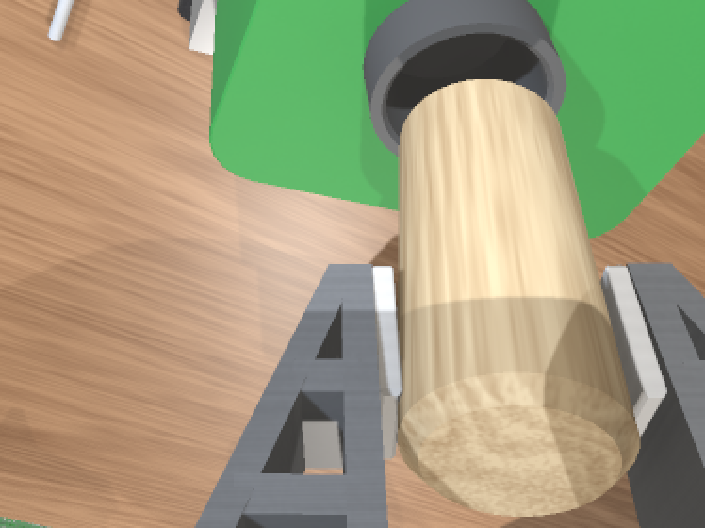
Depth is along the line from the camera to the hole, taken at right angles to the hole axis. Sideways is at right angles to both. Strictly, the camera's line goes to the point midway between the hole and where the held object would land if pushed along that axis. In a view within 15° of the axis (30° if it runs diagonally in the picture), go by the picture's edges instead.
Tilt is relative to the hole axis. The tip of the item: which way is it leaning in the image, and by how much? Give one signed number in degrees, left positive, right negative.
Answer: -6°

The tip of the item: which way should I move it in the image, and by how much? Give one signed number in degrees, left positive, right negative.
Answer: 6°

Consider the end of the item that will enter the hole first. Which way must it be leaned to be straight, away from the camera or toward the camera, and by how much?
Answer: Toward the camera, 8°

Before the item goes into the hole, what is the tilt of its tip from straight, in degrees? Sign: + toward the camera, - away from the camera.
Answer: -8°
